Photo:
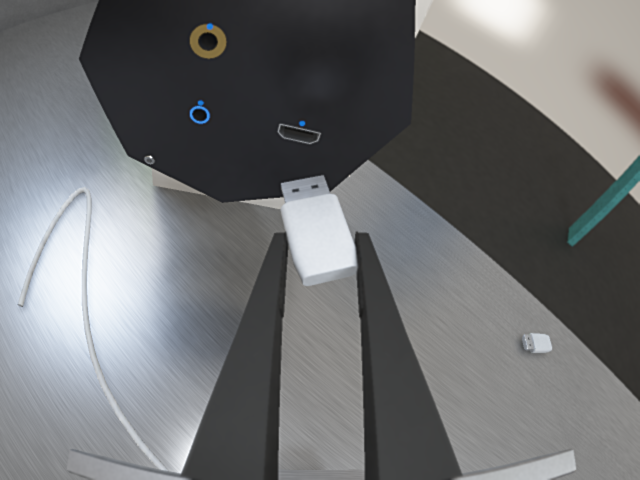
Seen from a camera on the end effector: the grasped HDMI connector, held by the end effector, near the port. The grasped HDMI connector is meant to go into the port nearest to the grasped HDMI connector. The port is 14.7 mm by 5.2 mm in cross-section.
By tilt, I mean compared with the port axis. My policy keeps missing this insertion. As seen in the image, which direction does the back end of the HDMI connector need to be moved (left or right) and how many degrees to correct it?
Left, 15.2 degrees

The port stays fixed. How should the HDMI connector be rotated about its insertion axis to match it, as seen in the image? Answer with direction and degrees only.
clockwise 16.6 degrees

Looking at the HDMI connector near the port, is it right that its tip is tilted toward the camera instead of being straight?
Yes

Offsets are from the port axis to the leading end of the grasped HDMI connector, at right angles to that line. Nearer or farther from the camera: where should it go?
nearer

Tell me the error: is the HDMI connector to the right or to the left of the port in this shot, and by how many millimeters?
To the right, 3 millimeters

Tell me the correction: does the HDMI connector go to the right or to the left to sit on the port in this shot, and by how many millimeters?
To the left, 3 millimeters

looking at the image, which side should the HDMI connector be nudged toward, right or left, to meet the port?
left
